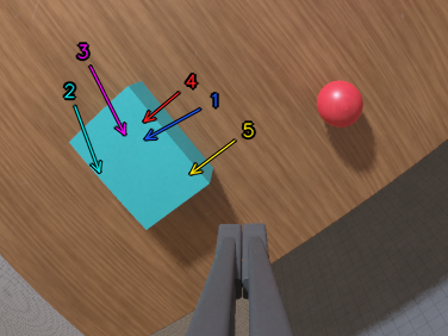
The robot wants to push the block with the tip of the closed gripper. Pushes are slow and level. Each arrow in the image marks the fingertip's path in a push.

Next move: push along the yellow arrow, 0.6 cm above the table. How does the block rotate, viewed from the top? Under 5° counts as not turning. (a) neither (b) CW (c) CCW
b
